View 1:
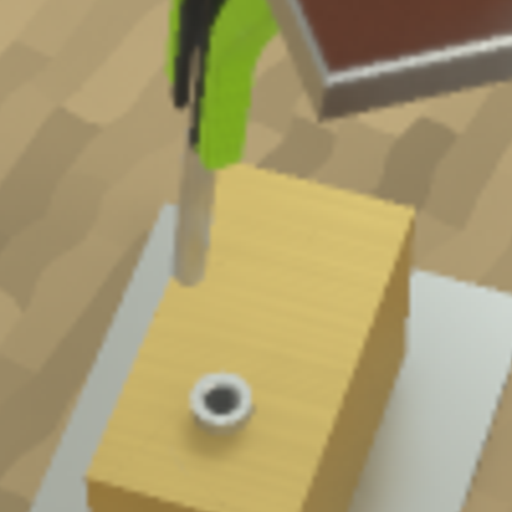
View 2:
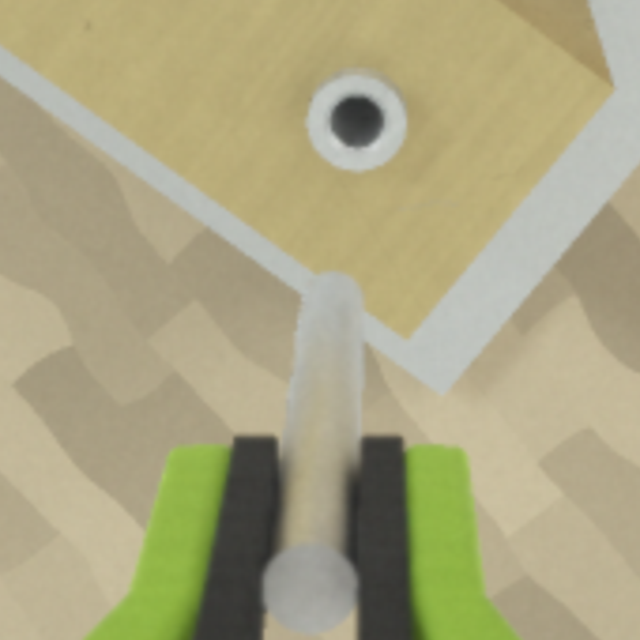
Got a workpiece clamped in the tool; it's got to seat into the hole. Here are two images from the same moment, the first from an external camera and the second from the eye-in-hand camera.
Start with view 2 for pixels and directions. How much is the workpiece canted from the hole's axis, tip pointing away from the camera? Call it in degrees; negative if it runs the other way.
5

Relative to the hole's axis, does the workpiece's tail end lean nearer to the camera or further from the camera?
nearer

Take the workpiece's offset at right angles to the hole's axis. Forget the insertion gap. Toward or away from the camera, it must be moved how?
Toward the camera

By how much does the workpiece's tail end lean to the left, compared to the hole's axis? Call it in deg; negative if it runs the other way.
-2

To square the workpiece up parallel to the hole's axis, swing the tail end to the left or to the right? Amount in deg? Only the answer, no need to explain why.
2 degrees left
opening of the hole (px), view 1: (221, 398)
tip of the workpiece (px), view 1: (186, 283)
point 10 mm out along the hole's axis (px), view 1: (219, 356)
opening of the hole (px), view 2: (356, 123)
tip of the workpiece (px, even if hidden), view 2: (333, 291)
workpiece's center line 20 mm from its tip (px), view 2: (325, 389)
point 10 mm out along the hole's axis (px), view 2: (350, 159)
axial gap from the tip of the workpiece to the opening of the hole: 28.0 mm
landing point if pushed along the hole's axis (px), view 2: (354, 167)
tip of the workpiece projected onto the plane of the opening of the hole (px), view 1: (193, 405)
